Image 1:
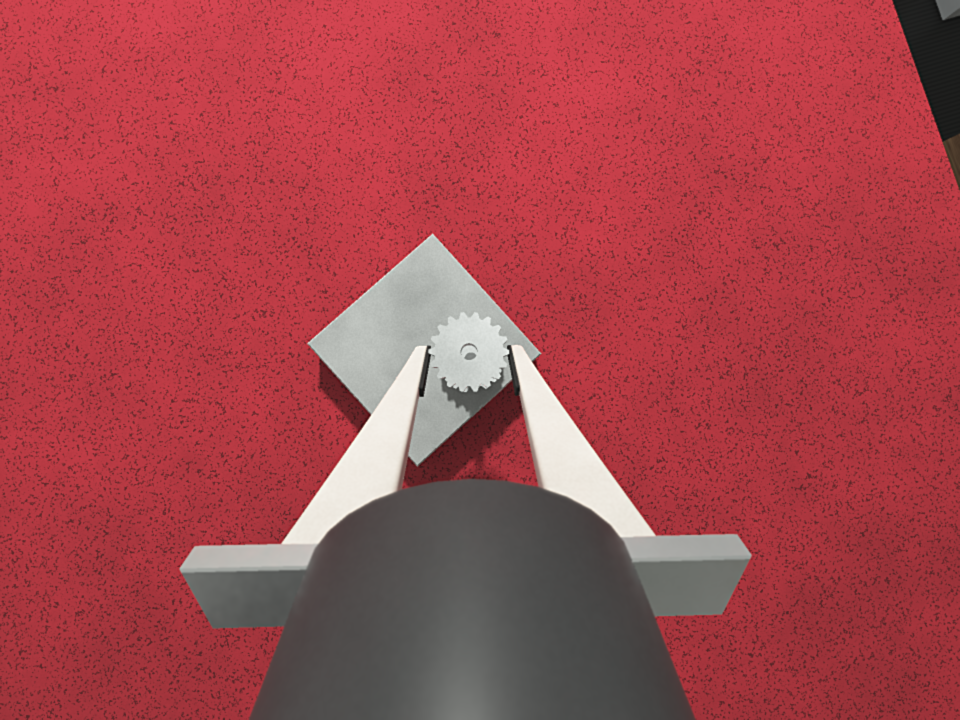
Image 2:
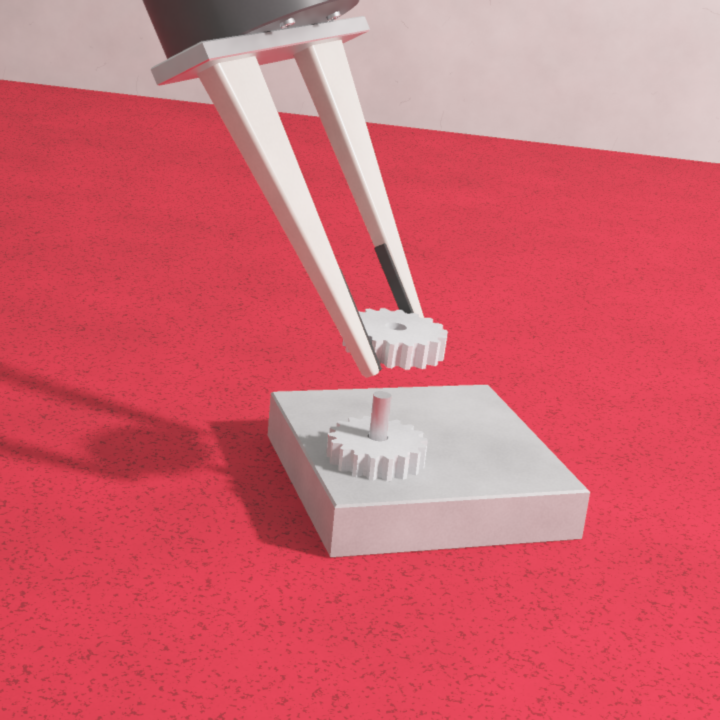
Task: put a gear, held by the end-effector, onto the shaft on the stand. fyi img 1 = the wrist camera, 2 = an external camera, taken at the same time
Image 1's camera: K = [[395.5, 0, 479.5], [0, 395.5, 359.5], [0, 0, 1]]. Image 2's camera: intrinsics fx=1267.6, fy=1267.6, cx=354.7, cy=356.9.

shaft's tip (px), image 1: [471, 358]
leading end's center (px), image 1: [469, 353]
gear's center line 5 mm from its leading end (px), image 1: [469, 352]
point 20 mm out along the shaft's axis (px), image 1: [471, 356]
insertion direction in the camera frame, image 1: [-0.03, 0.04, 1.00]
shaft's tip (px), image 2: [382, 394]
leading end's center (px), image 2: [393, 349]
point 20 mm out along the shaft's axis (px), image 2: [387, 342]
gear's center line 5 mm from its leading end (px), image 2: [394, 336]
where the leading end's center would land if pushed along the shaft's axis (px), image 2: [388, 395]
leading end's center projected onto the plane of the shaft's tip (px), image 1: [469, 355]
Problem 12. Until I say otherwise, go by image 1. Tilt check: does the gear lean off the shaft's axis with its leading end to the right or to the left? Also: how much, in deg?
right, 0.8 deg
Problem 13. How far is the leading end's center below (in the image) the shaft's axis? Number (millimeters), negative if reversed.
-1.8
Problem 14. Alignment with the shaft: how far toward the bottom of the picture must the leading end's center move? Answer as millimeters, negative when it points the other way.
1.8
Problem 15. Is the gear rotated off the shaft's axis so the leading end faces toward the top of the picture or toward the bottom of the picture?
down
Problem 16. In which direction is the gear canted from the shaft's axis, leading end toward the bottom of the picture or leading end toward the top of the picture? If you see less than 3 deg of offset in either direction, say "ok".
ok
